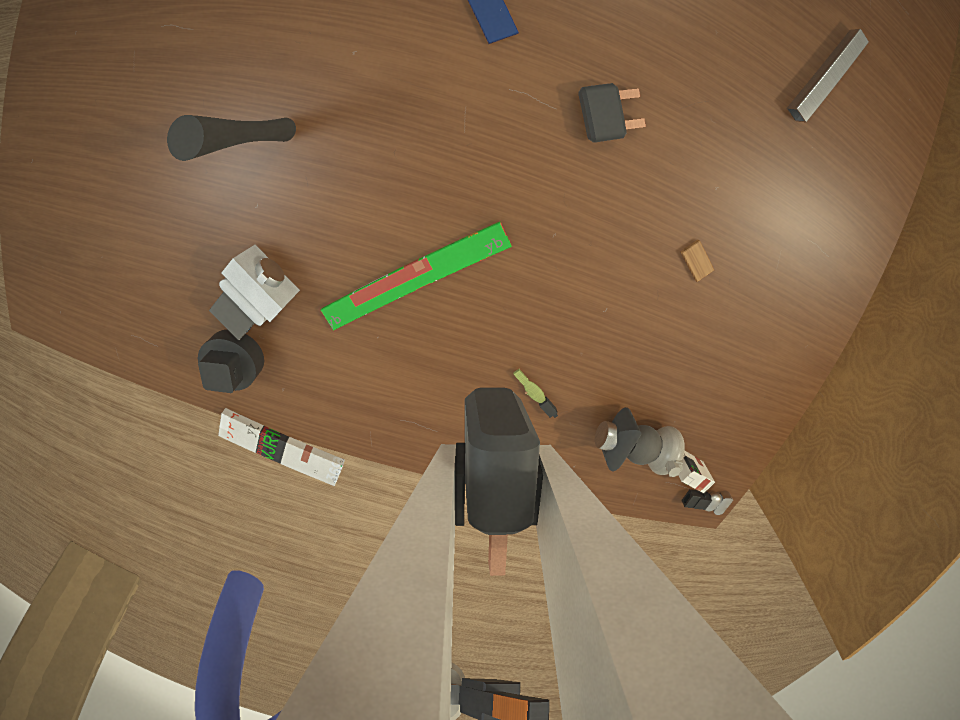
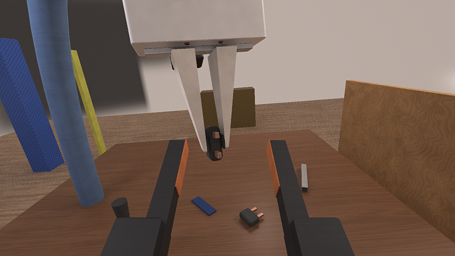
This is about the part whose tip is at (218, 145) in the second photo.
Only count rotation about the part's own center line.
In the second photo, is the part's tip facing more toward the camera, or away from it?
Toward
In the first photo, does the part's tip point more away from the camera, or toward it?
Away
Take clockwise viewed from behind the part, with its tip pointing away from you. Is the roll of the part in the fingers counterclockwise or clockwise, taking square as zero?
Counterclockwise
